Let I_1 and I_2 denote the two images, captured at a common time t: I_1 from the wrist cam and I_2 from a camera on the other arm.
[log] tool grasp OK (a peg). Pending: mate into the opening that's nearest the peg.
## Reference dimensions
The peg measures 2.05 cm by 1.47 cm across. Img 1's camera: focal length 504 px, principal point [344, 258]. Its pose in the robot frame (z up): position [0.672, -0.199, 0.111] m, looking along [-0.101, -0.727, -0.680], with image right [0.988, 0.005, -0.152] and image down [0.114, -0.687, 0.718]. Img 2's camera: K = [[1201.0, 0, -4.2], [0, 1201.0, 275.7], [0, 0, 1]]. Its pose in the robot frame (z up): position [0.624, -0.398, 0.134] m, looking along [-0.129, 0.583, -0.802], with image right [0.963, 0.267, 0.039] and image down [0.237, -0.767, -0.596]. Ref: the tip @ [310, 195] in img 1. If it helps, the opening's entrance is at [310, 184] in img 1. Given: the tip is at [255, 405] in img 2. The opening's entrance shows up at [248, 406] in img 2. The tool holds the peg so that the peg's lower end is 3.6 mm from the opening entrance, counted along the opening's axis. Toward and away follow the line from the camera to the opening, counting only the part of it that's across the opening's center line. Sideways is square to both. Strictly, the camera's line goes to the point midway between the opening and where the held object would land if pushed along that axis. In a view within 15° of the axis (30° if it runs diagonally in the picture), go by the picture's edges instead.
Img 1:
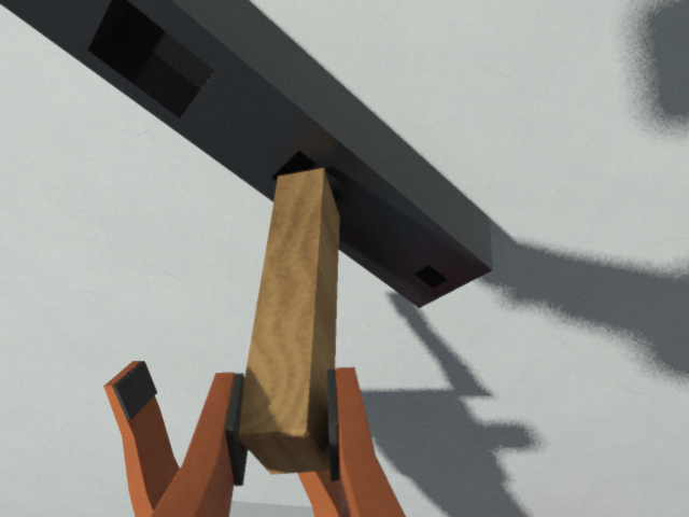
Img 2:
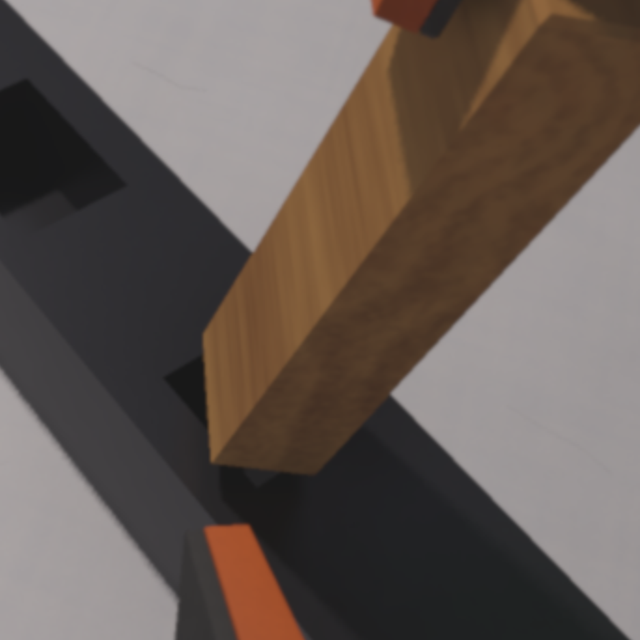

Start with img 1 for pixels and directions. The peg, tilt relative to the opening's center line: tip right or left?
left
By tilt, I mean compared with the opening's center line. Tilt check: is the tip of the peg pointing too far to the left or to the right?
left
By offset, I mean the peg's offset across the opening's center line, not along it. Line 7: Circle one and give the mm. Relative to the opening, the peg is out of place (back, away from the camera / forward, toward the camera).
Back, away from the camera, 2 mm
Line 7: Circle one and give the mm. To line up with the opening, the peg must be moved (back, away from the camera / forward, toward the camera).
Forward, toward the camera, 2 mm
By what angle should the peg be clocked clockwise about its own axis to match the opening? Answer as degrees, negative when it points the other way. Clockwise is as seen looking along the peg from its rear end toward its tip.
-36
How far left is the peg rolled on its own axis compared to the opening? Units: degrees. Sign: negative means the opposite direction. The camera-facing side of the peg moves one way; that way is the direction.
-36
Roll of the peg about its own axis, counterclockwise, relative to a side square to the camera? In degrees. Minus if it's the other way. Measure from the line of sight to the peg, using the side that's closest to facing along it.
20
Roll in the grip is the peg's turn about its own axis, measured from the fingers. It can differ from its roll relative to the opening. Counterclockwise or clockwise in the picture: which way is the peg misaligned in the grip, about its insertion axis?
counterclockwise
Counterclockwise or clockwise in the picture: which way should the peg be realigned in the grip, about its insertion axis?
clockwise
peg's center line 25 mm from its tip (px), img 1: [304, 252]
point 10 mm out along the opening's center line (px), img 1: [304, 203]
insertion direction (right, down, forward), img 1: [0.15, -0.72, 0.68]
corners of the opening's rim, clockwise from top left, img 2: [162, 377], [241, 331], [337, 435], [256, 487]
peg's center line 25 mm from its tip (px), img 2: [324, 312]
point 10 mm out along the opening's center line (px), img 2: [263, 369]
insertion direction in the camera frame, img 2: [-0.04, 0.60, 0.80]
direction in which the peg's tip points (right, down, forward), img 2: [-0.17, 0.55, 0.82]
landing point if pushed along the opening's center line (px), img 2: [250, 418]
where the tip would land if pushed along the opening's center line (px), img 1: [312, 188]
